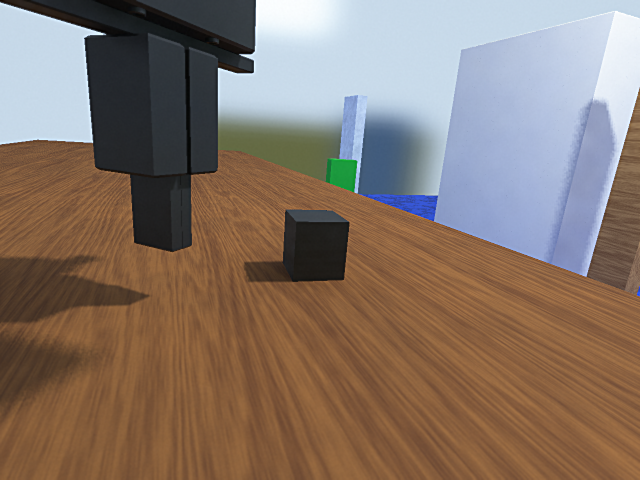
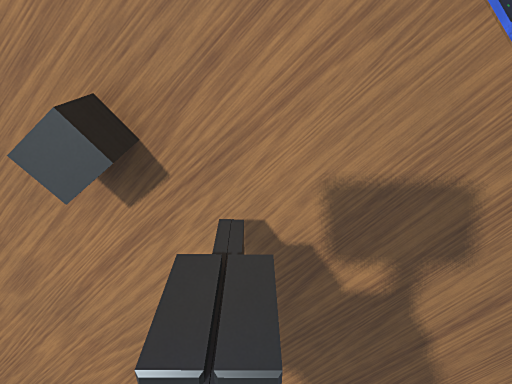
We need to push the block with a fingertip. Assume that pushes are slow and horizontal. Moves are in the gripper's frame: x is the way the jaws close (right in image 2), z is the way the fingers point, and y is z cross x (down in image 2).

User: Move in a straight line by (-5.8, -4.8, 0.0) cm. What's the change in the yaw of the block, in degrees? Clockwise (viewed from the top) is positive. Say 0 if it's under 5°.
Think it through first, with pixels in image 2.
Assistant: The push goes from (232, 237) to (74, 130).
In image 2, it goes mostly left.
The center of mass is at (80, 146). Projected to the push's height, it's at (72, 152).
The push's line passes above the center of mass.
Pushing left, above the center of mass, turns it counterclockwise.
Answer: -54

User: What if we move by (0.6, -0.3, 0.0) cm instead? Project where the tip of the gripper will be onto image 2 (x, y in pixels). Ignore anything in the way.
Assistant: (246, 231)

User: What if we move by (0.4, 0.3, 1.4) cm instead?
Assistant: (242, 226)
